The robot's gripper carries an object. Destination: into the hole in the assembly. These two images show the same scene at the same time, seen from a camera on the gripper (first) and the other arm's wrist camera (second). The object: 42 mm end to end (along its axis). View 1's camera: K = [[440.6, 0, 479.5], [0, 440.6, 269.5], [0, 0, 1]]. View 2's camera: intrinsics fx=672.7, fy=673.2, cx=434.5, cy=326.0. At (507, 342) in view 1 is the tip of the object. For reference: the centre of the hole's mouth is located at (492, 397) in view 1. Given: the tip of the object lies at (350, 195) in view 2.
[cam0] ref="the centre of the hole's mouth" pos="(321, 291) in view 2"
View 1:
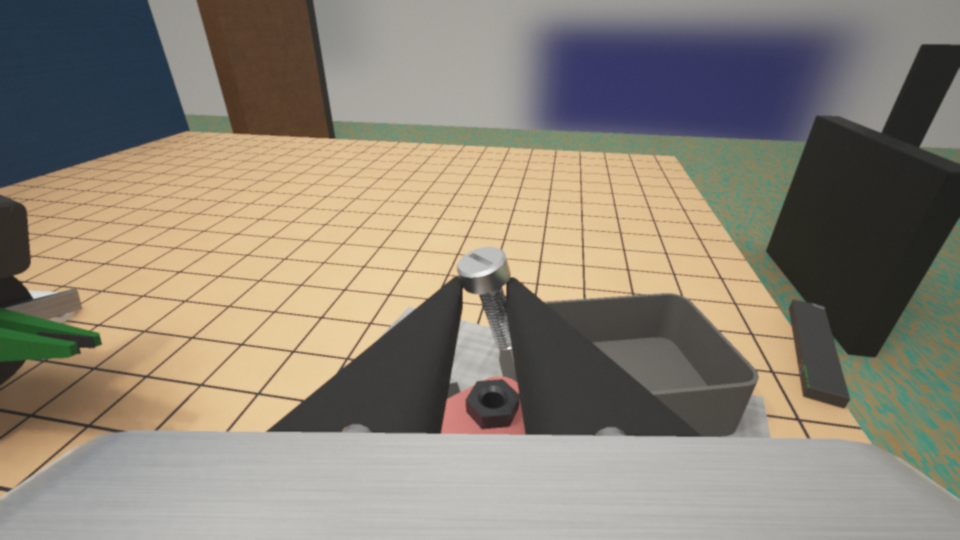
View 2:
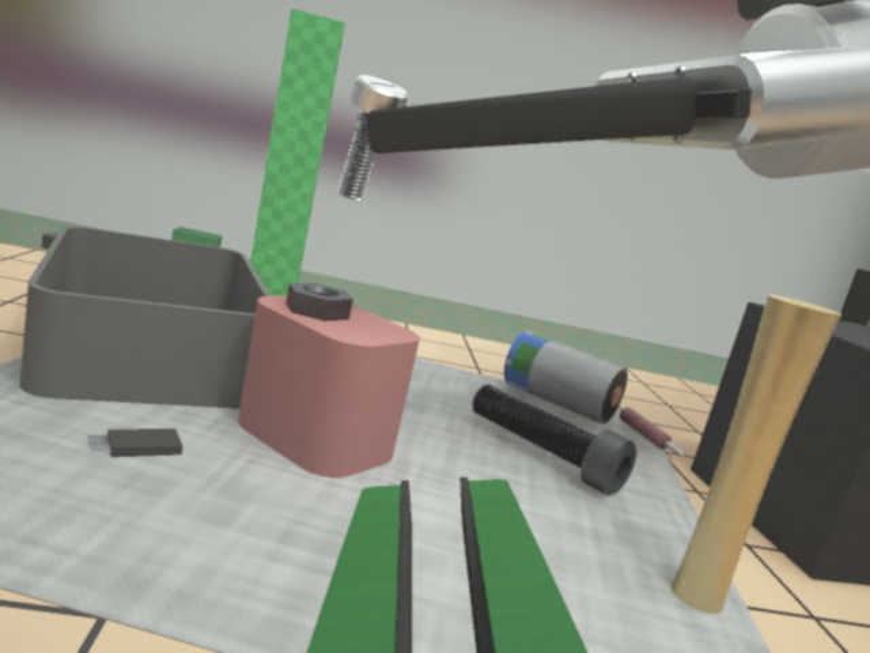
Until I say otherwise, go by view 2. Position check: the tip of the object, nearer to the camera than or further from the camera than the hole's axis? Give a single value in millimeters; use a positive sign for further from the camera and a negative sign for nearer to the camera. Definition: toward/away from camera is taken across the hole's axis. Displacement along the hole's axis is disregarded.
5.9
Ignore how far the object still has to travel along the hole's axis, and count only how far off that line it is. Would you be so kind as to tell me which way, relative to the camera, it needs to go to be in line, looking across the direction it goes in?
Toward the camera
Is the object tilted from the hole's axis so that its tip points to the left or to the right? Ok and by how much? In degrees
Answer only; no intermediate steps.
5° left
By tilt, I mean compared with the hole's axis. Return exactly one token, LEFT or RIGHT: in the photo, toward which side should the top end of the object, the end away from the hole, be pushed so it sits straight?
LEFT
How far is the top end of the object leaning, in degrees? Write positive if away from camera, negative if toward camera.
-15°
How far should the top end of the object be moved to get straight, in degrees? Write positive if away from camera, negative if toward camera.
+15°
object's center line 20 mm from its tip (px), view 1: (495, 305)
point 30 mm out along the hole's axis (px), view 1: (494, 347)
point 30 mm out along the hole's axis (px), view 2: (335, 213)
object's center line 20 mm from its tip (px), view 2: (365, 145)
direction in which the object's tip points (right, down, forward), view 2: [-0.33, 0.83, 0.46]
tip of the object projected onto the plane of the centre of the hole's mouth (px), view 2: (331, 289)
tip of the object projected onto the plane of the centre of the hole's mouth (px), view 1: (504, 404)
